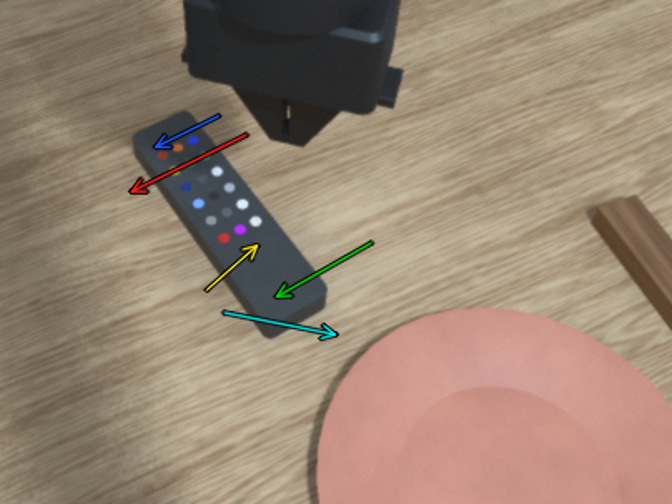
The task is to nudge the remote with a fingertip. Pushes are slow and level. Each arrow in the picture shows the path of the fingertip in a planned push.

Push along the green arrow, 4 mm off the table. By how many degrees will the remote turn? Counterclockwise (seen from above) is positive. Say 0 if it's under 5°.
-20

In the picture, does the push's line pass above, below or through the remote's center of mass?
Below it

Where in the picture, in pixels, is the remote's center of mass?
(224, 216)

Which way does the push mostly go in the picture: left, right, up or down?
left
